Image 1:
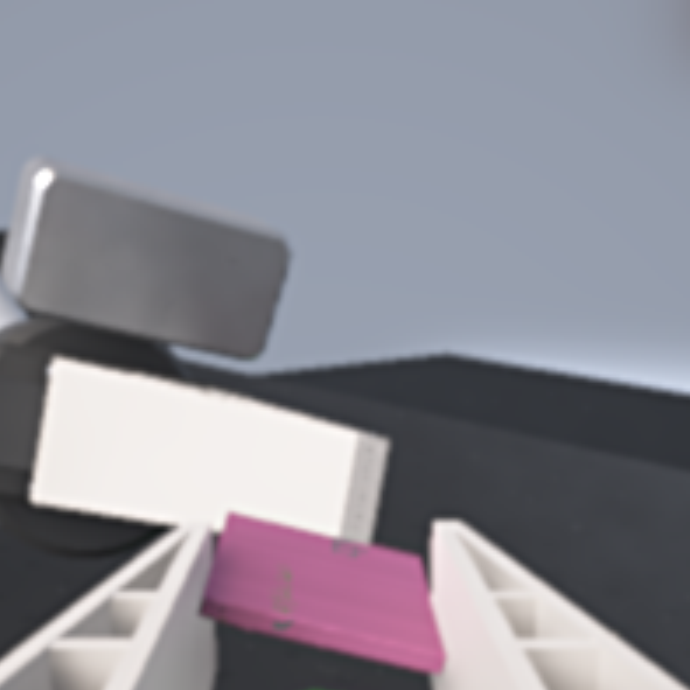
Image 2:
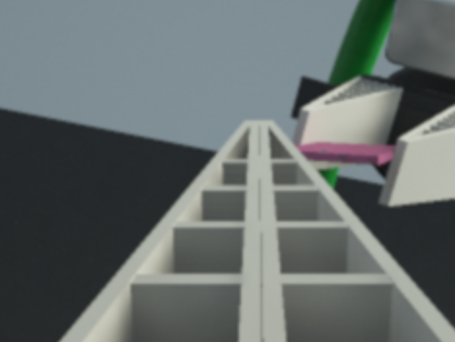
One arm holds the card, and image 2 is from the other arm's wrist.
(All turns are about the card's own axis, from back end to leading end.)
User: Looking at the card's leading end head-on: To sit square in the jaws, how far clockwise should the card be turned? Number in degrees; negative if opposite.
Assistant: 14.5
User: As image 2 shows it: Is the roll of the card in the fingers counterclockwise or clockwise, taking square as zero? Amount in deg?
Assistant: Counterclockwise, 14.5°
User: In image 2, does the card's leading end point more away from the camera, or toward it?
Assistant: Toward
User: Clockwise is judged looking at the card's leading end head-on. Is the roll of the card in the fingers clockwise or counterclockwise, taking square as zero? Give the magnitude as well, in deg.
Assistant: Counterclockwise, 14.5°
